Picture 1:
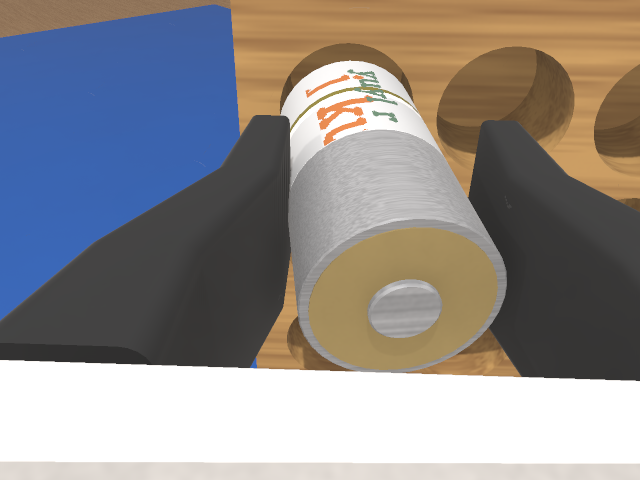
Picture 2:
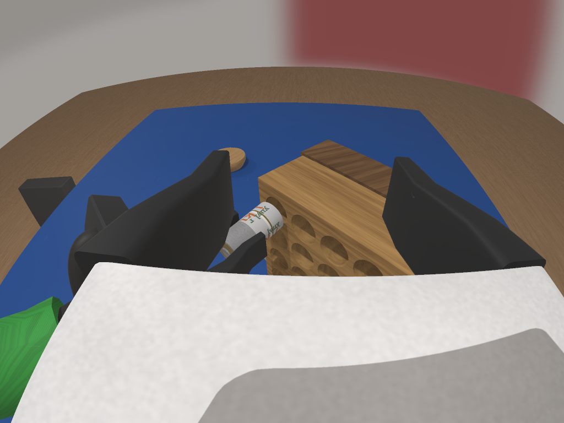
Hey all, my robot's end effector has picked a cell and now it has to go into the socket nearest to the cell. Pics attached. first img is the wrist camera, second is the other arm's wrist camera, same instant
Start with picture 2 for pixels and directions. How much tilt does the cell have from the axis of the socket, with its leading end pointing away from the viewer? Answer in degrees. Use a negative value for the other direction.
3
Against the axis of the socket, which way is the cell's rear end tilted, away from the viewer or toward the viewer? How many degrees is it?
3° toward
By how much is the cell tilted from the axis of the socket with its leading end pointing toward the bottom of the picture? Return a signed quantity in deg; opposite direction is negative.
-8
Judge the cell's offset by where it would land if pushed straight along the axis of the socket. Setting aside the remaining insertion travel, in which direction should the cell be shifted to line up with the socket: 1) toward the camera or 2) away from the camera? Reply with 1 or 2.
1
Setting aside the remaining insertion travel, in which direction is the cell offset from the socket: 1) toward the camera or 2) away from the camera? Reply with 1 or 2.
2
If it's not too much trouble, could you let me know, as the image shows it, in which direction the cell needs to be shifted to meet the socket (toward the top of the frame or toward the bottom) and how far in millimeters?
Toward the top of the frame, 0.8 mm
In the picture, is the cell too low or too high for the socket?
It's too low in the picture.
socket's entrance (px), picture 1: [346, 111]
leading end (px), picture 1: [346, 126]
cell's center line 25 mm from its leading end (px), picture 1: [368, 196]
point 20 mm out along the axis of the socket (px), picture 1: [346, 154]
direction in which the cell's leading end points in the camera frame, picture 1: [-0.10, -0.60, 0.80]
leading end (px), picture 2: [271, 214]
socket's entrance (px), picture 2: [276, 211]
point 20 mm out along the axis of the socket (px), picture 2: [257, 222]
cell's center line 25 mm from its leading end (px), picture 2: [250, 232]
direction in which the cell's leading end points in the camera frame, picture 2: [0.64, -0.55, 0.54]
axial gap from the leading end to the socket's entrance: 5.2 mm
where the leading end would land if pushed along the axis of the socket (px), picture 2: [276, 212]
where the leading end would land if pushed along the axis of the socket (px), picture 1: [346, 116]
